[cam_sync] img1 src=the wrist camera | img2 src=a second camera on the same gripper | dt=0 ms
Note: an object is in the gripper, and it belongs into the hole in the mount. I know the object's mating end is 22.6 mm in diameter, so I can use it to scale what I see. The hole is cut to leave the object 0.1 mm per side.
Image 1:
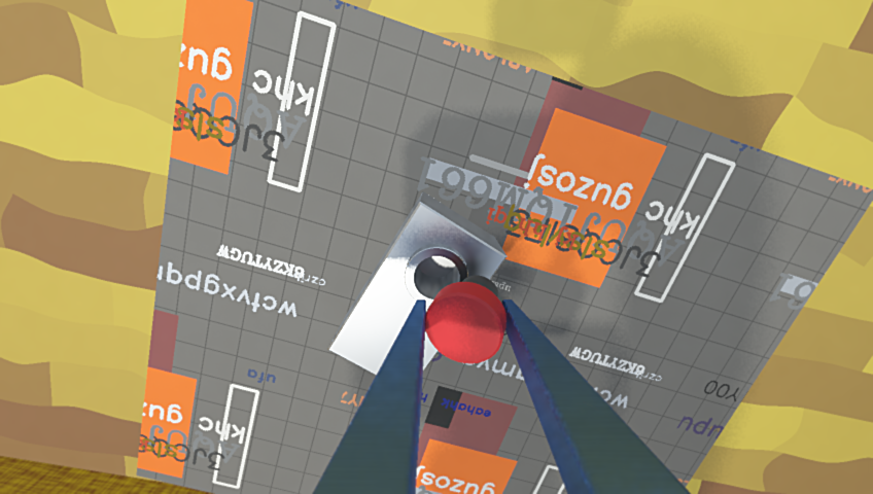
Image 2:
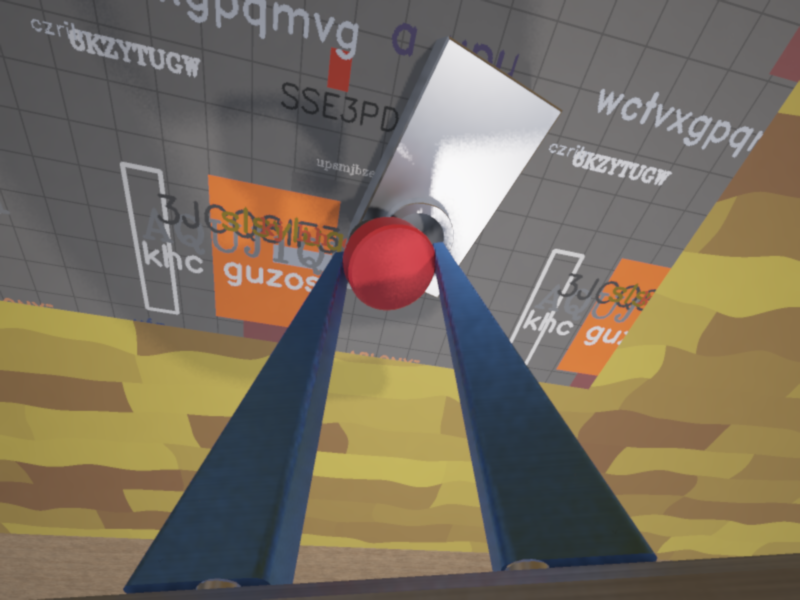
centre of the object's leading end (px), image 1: x=478, y=294
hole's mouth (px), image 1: x=436, y=278
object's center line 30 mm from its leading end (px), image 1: x=463, y=327
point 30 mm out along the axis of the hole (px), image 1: x=436, y=304
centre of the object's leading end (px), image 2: x=370, y=242
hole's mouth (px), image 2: x=418, y=238
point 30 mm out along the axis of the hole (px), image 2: x=422, y=271
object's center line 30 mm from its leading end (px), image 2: x=392, y=268
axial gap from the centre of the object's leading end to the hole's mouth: 9.2 mm
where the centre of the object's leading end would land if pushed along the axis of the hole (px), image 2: x=371, y=233
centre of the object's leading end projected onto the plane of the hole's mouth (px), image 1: x=476, y=286
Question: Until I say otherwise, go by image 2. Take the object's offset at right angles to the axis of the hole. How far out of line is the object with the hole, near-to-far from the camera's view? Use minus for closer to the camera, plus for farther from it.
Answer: -2.7 mm
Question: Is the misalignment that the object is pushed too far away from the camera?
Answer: No
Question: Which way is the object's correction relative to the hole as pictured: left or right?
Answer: Right
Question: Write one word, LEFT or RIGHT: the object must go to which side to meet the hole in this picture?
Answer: RIGHT
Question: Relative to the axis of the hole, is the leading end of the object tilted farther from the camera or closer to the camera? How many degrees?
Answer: farther, 6 deg
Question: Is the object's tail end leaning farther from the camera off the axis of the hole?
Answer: no
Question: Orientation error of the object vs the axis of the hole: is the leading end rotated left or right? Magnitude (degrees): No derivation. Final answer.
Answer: left, 18 deg
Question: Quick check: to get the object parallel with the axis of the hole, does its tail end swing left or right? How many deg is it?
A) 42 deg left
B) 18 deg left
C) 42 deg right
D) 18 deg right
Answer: B
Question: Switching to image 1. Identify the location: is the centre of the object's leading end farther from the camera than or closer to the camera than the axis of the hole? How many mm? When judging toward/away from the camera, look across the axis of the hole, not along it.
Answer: farther, 7.3 mm
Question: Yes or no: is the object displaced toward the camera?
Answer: No
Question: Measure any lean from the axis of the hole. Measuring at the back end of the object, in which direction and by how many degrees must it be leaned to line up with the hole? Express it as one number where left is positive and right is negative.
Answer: -18°
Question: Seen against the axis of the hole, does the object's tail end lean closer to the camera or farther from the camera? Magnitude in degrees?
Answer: farther, 1 deg
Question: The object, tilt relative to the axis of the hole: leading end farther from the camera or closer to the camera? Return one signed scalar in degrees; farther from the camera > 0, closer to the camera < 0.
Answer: -1
